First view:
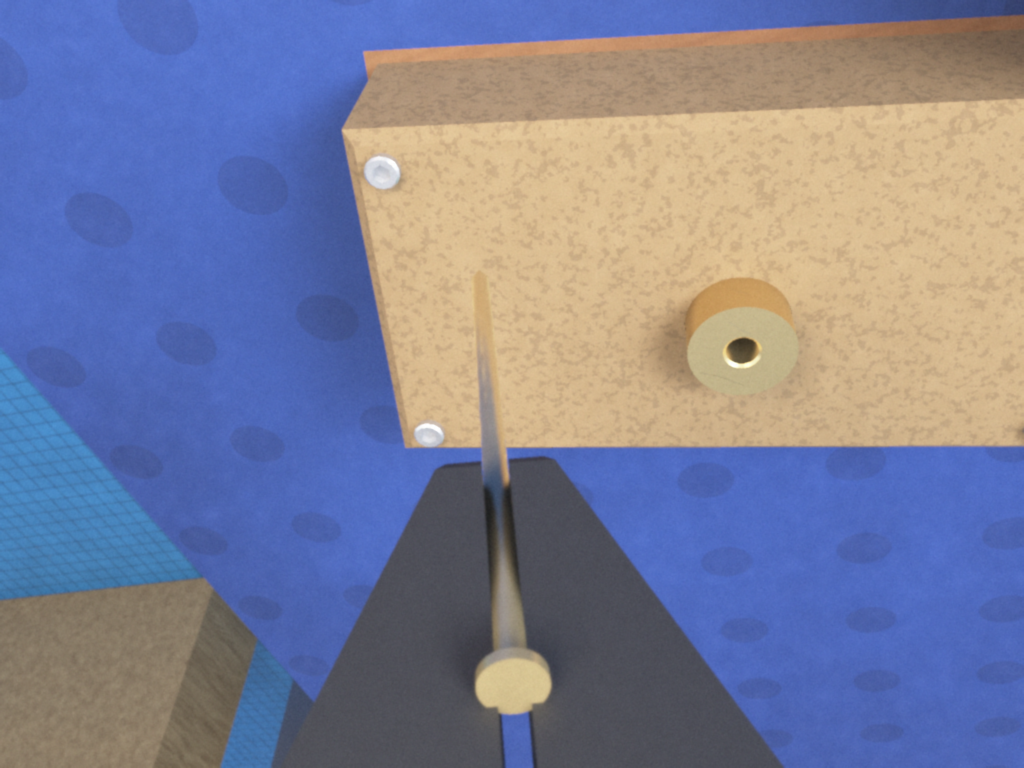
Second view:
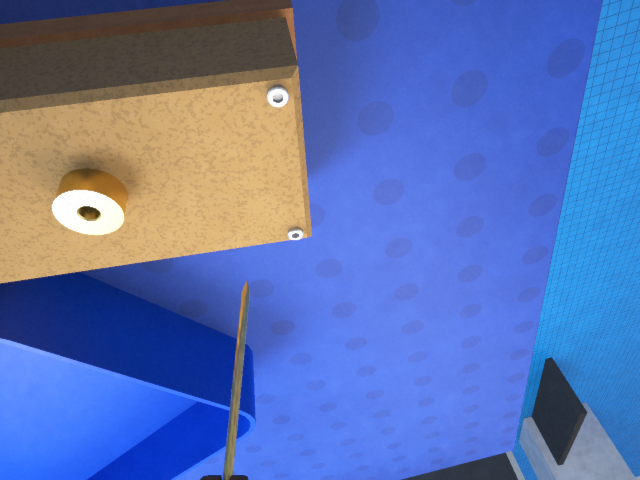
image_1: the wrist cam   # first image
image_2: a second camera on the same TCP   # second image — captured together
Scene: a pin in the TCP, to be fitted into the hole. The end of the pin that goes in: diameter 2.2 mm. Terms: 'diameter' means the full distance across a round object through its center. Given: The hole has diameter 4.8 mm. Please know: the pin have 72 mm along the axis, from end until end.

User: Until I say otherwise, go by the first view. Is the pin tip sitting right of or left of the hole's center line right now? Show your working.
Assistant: Tip at (479, 271), hole at (742, 352)
Gap along the axis ≈ 12.0 mm
Pushed straight in, it lands at (489, 225)
Its miss has a component of 254.5 px left
Scale that way ≈ 7.1 px/mm
Offset = 254.5 / 7.1 = 35.8 mm
Final answer: left
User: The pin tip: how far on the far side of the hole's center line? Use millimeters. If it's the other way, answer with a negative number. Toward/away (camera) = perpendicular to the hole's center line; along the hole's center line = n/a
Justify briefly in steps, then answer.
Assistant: The first view: tip at (479, 271), hole at (742, 352)
The second view: tip at (247, 280), hole at (89, 213)
Let g be the gap along the axis, d the offset away from the first view's camera, and s the offset to the right in the first view
s ≈ -35.9 mm
In the first view it looks -15.2 mm out along the axis: 0.6 g + 0.79 d + 0.16 s = -15.2
In the second view it looks 8.4 mm out along the axis: 0.74 g - 0.57 d + 0.35 s = 8.4
Solving: g = 12.1 mm, d = -21.1 mm
Final answer: -21.1
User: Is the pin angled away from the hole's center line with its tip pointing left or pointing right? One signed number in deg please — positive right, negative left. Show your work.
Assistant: Tip at (479, 271)
50 mm back along its center line: (497, 495)
If it were straight, that would be at (412, 568)
The difference has a component of 91.4 px right
At about 11.47 px/mm, that's 91.4 / 11.47 = 8.0 mm
Its back end leans asin(8.0 / 50) = 9° that way, so its tip points left
Final answer: -9
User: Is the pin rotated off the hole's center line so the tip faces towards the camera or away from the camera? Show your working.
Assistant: If it were straight, the pin would be seen about 32° from end-on
It's seen about 22° from end-on
Its back end leans 32 - 22 = 10° towards the camera, so its tip points away from the camera
Final answer: away
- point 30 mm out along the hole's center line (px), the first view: (764, 496)
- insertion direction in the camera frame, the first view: [0.09, -0.61, 0.79]
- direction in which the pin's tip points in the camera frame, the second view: [0.00, -0.86, 0.51]
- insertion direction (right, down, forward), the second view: [-0.16, -0.76, 0.63]
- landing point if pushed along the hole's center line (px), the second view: (245, 247)
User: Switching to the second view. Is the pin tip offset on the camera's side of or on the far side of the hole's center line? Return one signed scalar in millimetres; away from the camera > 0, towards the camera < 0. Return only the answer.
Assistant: 8.9
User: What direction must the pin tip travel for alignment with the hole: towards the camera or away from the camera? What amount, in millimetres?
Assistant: towards, 8.9 mm
